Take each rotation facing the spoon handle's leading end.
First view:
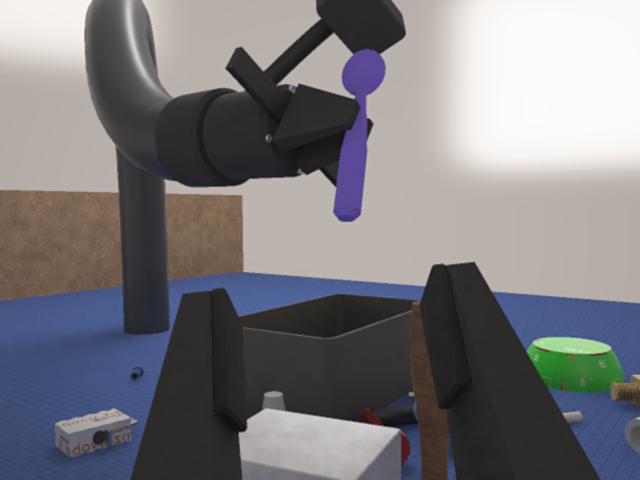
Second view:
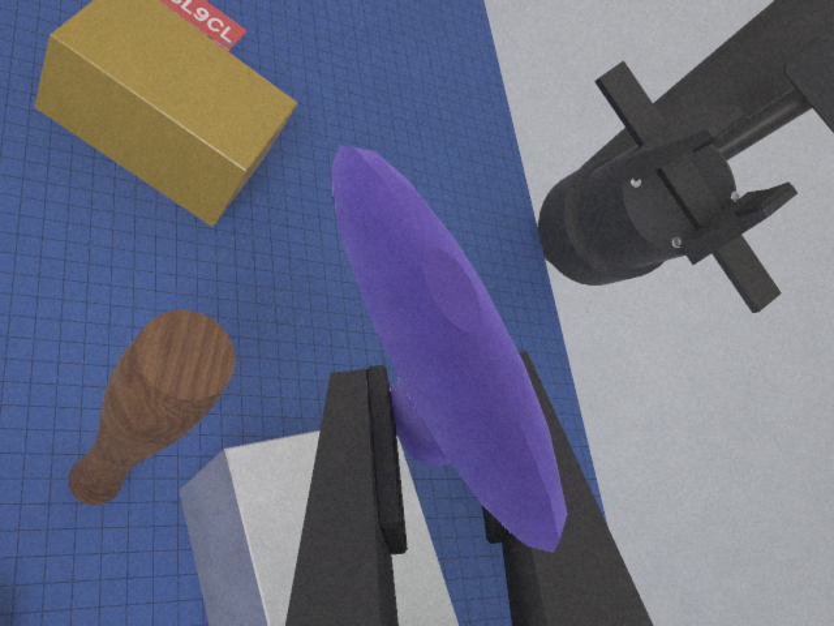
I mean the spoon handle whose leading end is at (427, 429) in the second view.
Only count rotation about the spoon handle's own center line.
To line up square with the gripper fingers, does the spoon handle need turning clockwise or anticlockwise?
Anticlockwise
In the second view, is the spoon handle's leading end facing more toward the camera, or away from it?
Away
